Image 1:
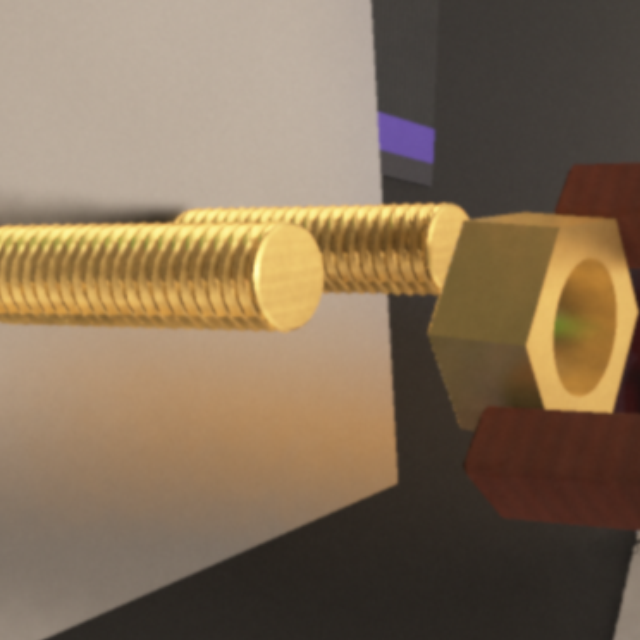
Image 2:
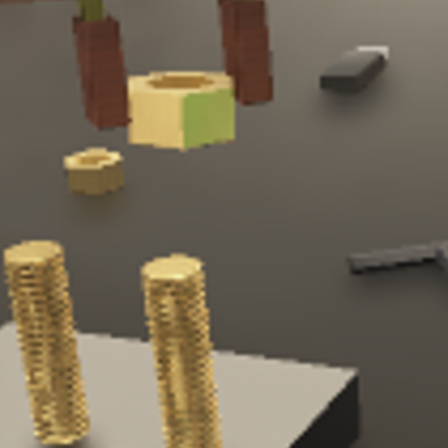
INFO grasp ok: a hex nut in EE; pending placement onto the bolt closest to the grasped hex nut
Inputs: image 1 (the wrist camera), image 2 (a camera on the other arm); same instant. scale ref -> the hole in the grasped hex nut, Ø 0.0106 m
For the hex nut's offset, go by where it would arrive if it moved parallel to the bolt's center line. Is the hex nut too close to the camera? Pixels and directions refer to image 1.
Yes.
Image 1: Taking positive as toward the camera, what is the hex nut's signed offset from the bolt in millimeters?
+3 mm
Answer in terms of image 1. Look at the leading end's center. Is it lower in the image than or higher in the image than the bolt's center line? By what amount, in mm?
3 mm lower
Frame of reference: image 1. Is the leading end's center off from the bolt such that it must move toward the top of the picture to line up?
Yes
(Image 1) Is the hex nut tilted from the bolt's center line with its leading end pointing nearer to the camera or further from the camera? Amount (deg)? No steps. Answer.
1° further
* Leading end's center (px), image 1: (490, 317)
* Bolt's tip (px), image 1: (292, 276)
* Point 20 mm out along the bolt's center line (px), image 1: (489, 277)
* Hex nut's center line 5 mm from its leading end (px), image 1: (546, 323)
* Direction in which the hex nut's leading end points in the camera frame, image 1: [-0.89, -0.07, 0.44]
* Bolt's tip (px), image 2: (171, 266)
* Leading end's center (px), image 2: (183, 135)
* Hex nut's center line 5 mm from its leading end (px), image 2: (181, 104)
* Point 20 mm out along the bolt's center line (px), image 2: (156, 150)
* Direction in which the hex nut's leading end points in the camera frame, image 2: [-0.01, 0.93, 0.36]
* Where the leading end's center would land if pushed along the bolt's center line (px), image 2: (198, 262)
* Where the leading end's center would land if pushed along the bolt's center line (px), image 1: (268, 312)
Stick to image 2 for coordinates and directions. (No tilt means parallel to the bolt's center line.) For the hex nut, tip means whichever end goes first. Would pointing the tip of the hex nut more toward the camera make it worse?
Yes
